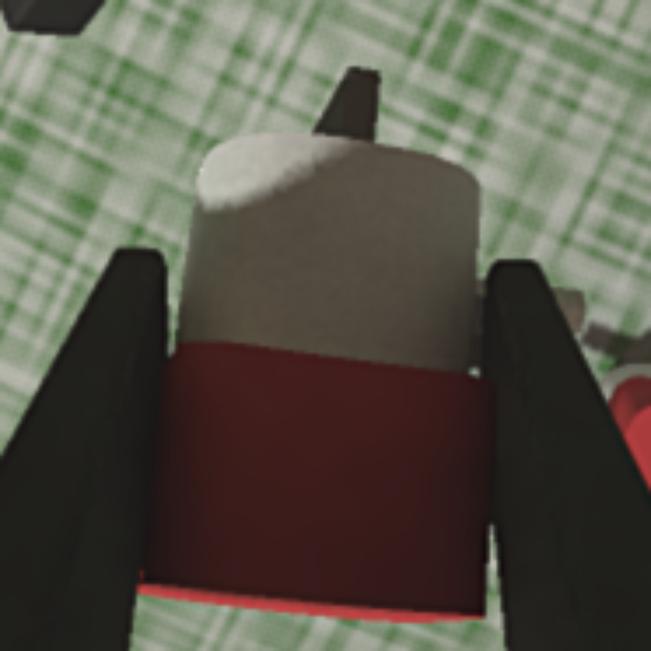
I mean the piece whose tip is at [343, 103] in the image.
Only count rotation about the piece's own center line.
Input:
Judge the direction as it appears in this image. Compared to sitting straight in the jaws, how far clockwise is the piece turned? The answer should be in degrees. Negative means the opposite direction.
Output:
11

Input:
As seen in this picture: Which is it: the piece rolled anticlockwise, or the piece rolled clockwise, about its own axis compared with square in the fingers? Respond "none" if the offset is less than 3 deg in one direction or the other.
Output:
clockwise

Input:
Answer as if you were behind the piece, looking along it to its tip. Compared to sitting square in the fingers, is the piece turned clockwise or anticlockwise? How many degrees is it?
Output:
clockwise, 11 deg
